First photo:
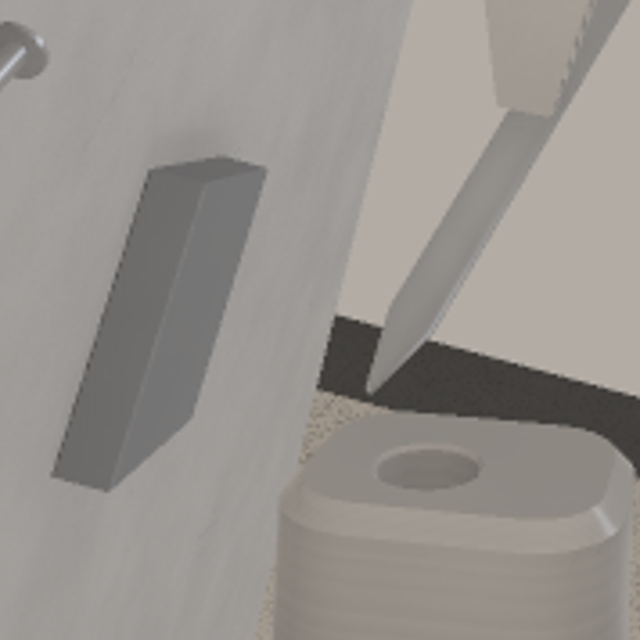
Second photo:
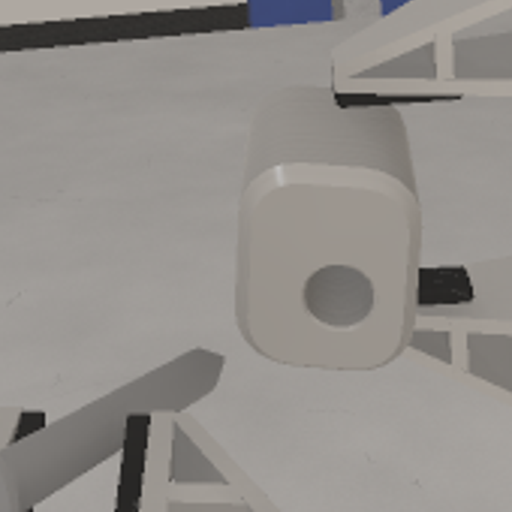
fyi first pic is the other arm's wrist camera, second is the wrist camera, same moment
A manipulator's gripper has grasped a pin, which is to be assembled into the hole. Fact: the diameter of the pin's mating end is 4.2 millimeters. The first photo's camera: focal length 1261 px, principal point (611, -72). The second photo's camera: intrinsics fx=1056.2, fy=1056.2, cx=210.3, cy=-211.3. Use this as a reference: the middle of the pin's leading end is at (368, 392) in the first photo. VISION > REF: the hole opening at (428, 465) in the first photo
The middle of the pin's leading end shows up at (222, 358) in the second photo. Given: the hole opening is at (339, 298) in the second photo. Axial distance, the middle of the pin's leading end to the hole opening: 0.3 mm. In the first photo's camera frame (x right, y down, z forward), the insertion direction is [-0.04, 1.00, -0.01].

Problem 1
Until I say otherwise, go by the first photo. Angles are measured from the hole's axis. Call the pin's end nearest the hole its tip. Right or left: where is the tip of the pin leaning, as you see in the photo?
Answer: left

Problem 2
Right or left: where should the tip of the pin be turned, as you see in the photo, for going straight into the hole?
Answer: right

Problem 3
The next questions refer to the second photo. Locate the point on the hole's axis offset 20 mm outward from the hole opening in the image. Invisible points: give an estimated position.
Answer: (345, 456)

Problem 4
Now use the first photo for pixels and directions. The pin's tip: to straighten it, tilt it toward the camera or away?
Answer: Away, by 12°.

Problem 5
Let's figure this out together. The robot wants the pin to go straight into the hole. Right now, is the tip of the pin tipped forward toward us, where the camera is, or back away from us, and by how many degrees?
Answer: Forward toward us, 12 degrees.

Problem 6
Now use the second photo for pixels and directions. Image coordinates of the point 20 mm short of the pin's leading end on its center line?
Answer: (140, 405)

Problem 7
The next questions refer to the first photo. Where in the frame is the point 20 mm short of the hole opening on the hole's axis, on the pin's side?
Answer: (441, 176)

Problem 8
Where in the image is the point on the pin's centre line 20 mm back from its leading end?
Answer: (500, 171)

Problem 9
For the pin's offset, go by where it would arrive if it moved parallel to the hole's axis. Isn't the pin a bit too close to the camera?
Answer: No

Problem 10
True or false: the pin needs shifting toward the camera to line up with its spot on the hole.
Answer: True

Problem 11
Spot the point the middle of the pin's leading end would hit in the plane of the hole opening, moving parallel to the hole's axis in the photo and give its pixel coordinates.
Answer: (368, 396)

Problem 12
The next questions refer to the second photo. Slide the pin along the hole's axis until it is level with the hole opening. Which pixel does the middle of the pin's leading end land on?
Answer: (222, 356)

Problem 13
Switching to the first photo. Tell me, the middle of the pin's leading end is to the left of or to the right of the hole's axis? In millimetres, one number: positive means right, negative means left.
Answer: -4.6

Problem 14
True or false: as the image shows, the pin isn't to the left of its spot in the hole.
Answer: False
